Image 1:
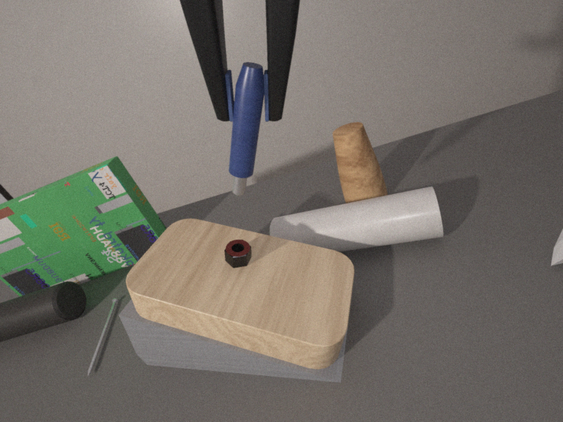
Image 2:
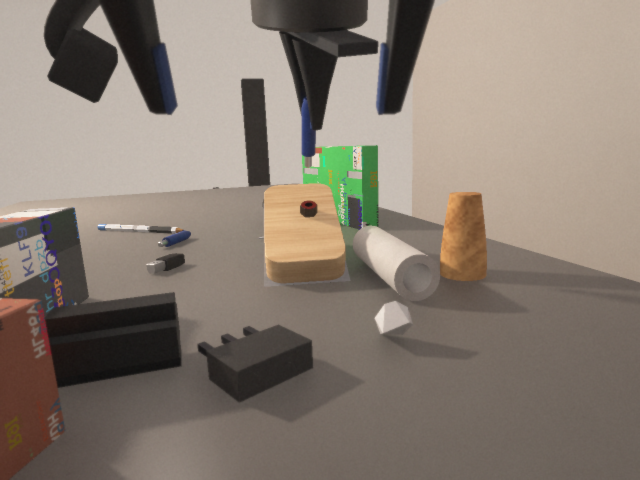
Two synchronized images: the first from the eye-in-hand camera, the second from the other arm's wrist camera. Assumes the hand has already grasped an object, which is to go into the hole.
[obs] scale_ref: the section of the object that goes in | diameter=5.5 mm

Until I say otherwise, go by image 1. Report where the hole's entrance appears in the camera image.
(237, 247)
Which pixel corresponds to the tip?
(238, 192)
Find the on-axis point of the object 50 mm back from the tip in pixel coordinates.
(252, 71)
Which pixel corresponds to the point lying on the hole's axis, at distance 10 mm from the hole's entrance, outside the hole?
(237, 232)
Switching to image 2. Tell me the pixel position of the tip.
(308, 166)
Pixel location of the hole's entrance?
(308, 204)
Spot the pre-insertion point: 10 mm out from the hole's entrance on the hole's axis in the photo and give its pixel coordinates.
(308, 193)
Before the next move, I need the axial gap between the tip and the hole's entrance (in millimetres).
33.6 mm
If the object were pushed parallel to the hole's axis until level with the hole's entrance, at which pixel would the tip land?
(308, 205)
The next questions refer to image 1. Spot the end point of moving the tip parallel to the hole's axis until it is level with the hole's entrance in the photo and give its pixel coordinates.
(241, 248)
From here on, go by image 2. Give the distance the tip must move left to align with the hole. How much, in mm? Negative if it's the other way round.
-0.1
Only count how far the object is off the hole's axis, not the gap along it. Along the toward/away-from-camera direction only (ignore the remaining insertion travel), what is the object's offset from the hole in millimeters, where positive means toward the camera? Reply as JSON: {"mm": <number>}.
{"mm": 1.8}
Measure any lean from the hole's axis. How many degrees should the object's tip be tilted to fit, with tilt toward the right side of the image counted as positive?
2°
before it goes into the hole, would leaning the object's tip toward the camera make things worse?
no
